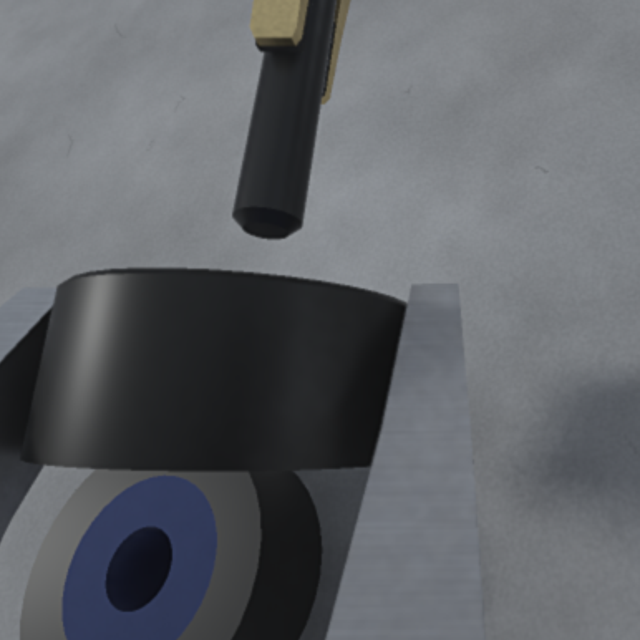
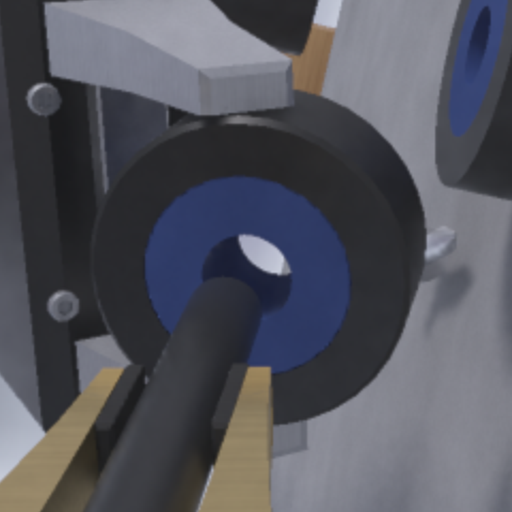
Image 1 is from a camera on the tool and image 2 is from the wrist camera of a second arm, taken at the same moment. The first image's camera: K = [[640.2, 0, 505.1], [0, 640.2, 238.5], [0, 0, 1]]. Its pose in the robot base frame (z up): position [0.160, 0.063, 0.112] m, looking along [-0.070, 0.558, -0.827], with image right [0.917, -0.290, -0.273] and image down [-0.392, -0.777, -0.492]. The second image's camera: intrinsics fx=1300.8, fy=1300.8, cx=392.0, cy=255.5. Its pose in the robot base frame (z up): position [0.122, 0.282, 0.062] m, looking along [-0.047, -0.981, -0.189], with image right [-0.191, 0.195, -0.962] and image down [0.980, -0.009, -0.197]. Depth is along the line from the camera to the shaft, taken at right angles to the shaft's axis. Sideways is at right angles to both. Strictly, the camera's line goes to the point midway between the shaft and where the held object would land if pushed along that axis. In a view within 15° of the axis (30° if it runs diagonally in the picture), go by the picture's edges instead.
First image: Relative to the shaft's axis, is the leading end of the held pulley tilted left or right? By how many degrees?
left, 2°

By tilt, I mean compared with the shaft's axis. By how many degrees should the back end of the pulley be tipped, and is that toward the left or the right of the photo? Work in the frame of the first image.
2°, toward the left.

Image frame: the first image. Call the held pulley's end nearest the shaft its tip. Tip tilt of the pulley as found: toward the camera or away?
As found, the tip is tilted 6° toward the camera.

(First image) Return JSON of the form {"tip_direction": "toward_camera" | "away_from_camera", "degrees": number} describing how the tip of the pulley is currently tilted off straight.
{"tip_direction": "toward_camera", "degrees": 6}

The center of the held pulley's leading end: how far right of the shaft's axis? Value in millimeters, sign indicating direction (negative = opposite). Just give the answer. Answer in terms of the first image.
+0.2

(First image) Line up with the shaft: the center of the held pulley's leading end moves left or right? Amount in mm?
left, 0.2 mm

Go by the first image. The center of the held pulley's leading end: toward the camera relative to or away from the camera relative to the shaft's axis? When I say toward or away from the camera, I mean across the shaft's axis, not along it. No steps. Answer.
away
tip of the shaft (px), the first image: (266, 231)
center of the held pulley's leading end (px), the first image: (254, 302)
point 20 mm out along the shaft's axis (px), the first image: (240, 380)
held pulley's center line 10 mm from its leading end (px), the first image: (244, 380)
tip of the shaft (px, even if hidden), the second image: (226, 307)
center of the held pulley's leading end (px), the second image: (246, 279)
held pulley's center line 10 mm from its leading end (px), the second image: (264, 254)
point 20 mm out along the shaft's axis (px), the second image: (248, 256)
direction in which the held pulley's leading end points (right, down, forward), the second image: [-0.14, 0.32, -0.94]
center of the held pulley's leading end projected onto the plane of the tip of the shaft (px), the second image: (236, 304)
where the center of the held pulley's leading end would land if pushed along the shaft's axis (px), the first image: (266, 234)

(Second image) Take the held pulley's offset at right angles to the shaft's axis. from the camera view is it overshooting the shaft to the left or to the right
to the right
